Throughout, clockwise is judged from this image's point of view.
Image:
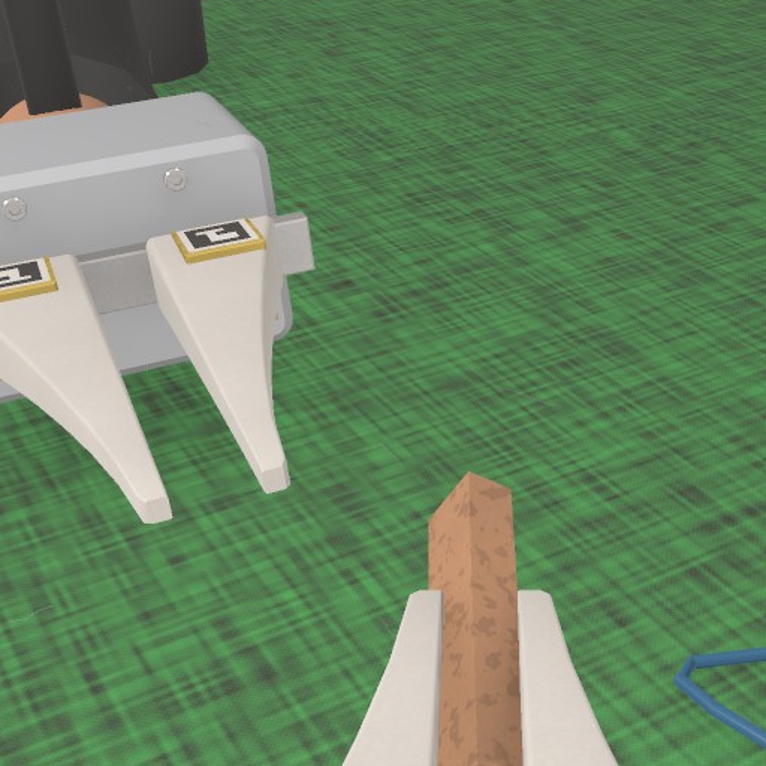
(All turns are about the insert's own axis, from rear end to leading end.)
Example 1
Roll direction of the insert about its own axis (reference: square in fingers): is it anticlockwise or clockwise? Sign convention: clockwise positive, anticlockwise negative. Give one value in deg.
31
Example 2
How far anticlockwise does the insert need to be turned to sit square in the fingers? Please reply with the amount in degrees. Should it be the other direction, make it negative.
31
